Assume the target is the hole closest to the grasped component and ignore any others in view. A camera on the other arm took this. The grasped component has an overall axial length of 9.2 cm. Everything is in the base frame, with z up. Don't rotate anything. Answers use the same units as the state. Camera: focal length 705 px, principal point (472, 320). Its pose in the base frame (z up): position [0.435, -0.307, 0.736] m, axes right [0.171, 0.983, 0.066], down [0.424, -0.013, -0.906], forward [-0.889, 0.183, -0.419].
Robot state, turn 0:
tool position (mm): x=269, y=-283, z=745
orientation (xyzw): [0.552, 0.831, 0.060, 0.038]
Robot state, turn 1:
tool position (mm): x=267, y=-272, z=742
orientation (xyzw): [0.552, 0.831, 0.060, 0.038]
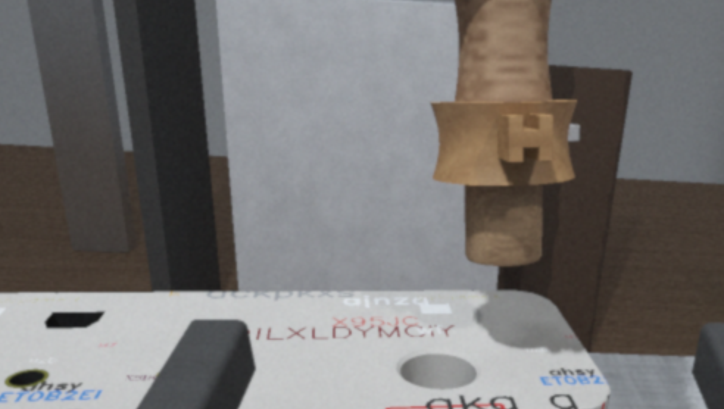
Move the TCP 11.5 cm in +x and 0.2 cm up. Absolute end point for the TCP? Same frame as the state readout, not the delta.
x=382, y=-272, z=744

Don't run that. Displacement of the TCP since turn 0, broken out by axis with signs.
x=-2, y=11, z=-3

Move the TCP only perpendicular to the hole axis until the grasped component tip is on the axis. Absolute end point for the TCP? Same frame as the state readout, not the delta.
x=274, y=-288, z=742
